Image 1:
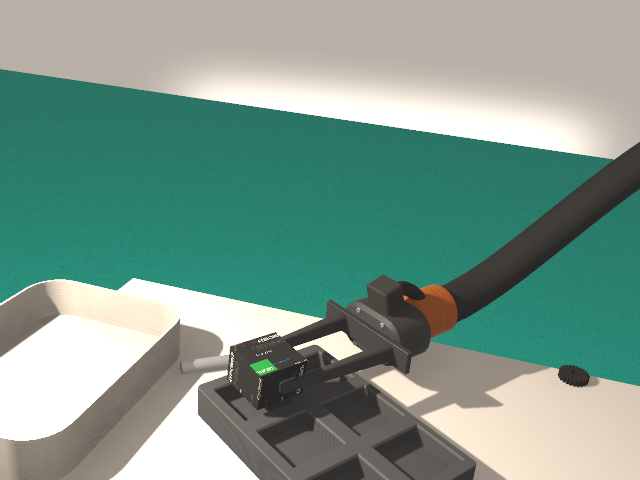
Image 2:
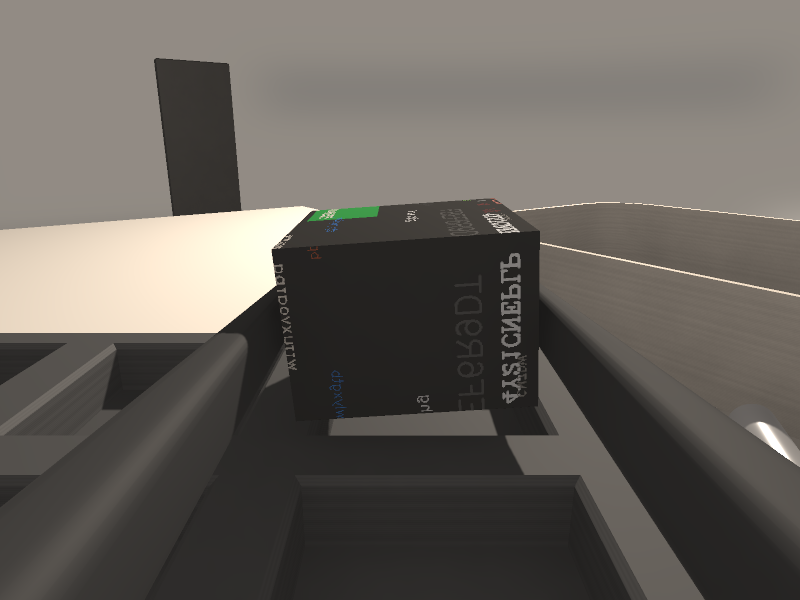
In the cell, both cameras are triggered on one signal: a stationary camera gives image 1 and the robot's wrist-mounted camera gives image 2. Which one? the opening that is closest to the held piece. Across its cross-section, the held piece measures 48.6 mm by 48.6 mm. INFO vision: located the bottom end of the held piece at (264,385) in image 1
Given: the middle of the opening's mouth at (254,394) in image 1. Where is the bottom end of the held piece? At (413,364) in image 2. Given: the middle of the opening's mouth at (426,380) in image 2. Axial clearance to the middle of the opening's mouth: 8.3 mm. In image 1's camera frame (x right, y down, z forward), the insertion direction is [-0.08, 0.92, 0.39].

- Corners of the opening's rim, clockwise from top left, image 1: (214,389), (261,371), (294,399), (245,419)
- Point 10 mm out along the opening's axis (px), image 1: (254,385)
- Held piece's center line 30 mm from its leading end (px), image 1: (268,358)
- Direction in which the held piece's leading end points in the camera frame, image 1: [-0.14, 0.89, 0.43]
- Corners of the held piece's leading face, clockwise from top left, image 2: (326,334), (496,323), (538,406), (295,421)
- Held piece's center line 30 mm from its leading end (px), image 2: (405,242)
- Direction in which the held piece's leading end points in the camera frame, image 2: [0.07, 0.95, 0.30]
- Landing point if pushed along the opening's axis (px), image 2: (412,395)
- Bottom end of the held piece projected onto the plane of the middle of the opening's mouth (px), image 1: (264,393)

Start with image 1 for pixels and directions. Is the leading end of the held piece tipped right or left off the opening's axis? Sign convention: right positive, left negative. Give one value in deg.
-3

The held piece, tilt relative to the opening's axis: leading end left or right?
Left

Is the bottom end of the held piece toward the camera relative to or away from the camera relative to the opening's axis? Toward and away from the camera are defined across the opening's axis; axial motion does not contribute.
Away

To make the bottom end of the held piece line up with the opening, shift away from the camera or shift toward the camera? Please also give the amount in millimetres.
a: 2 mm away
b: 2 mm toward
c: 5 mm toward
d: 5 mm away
b

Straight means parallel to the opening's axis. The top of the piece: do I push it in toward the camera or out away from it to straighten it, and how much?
Out away from the camera, 3 degrees

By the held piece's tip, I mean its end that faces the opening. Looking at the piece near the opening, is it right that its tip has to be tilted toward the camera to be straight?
Yes

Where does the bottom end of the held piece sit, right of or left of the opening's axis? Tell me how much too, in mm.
Right, 9 mm

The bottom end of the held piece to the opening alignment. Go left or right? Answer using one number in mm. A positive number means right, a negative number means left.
-9

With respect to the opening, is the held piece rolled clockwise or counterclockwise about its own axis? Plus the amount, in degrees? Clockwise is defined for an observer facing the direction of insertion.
0 degrees
